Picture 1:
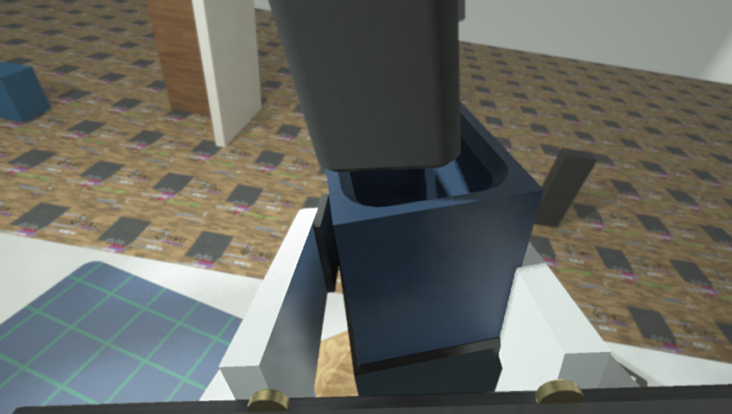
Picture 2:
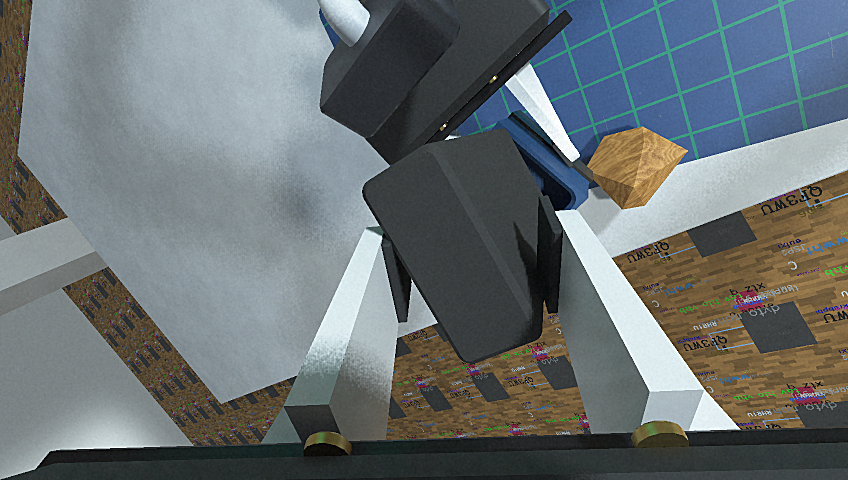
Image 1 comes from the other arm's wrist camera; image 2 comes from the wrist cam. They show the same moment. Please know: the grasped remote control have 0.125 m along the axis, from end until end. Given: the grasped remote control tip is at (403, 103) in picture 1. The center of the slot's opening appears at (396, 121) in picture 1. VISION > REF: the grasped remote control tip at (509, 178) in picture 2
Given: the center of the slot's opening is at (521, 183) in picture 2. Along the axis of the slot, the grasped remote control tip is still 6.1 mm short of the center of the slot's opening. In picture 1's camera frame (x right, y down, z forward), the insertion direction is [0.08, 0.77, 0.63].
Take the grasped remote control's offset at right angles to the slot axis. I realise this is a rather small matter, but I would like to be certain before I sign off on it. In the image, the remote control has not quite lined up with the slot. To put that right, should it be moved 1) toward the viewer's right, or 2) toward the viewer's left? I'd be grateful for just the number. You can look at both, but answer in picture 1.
2
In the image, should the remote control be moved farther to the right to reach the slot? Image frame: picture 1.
No
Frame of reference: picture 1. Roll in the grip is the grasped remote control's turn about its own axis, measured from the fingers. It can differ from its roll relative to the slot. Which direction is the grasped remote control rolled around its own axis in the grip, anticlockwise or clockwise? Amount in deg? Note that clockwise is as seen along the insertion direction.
anticlockwise, 25°
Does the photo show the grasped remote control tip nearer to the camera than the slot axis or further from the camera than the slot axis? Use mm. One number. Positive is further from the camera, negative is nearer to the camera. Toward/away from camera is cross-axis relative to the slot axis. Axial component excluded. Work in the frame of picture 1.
-5.6
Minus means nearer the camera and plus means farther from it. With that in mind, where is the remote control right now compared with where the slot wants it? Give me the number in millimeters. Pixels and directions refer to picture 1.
-5.6 mm
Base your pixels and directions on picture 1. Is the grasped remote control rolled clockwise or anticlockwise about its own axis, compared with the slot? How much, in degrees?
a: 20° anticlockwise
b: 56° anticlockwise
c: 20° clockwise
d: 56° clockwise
c
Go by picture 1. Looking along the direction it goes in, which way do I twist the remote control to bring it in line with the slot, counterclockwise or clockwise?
Twist it 20° counterclockwise.
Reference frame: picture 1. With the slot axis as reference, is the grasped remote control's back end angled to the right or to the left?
left
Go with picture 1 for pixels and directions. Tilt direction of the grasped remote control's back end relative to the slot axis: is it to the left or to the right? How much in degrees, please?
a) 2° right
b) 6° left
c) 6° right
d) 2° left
b
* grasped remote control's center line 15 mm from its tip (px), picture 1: (392, 8)
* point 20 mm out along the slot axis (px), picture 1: (393, 8)
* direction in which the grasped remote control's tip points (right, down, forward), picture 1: [0.17, 0.76, 0.62]
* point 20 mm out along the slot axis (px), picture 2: (514, 192)
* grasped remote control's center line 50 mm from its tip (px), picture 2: (496, 196)
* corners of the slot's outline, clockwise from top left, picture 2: (499, 133), (575, 198), (542, 231), (470, 169)
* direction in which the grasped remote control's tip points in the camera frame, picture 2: [0.28, -0.28, 0.92]
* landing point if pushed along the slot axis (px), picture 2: (512, 175)
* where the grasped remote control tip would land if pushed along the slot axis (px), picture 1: (403, 135)
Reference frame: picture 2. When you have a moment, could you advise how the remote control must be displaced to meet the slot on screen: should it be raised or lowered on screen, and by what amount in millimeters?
Lowered, 3.4 mm
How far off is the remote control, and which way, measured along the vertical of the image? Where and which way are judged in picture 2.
3.4 mm toward the top
